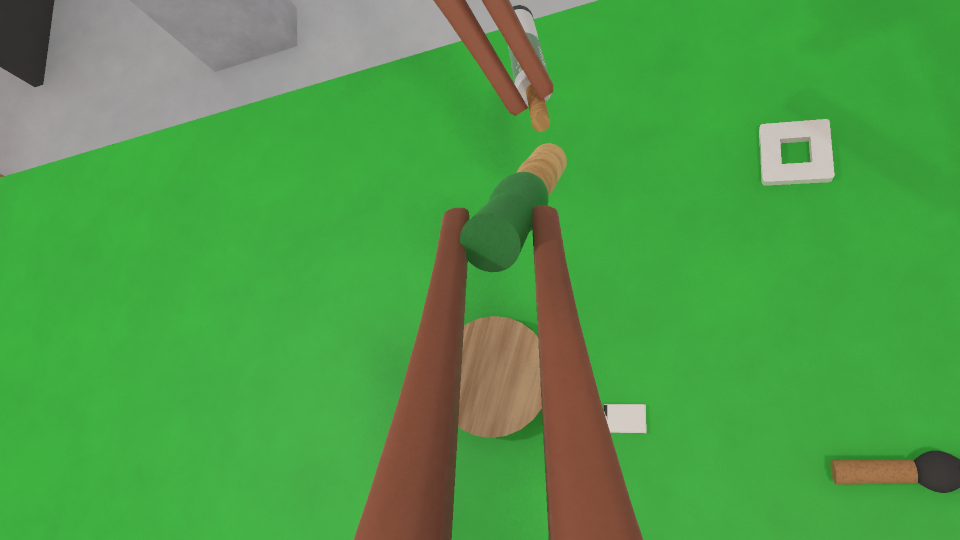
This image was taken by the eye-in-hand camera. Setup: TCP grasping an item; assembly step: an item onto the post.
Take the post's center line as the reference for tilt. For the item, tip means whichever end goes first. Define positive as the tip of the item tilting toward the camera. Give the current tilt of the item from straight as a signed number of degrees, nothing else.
-17
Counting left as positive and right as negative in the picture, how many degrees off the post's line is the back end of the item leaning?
13°
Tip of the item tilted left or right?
Right
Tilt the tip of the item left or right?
Left
